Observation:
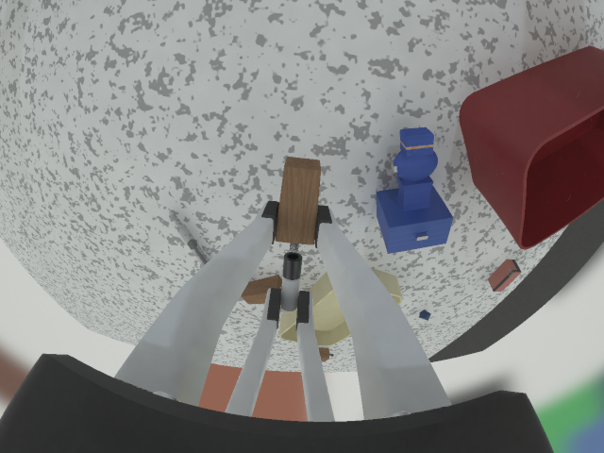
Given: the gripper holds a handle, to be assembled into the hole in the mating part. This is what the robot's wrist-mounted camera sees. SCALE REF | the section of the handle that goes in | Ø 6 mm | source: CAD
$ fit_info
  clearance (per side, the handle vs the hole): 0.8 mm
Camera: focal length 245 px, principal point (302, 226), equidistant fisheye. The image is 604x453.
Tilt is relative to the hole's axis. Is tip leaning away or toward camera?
away
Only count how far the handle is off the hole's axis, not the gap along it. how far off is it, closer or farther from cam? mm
farther, 3.2 mm
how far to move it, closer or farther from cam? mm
closer, 3.2 mm
